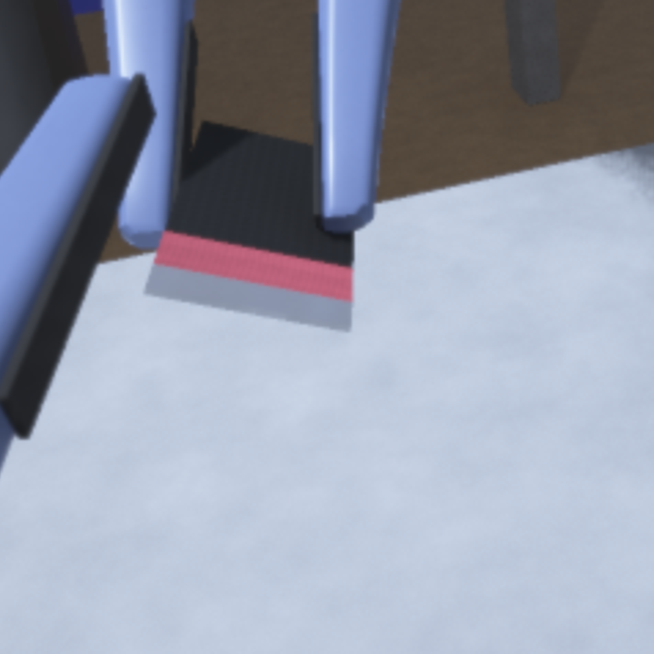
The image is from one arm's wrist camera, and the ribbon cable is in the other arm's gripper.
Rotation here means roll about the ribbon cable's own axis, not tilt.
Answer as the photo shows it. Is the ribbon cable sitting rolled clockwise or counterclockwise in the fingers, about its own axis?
clockwise
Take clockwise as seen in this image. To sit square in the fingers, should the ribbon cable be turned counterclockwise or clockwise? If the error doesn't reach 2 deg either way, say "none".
counterclockwise
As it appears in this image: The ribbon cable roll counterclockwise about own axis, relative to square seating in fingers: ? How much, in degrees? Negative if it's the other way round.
-19
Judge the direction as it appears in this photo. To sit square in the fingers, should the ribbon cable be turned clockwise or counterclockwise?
counterclockwise
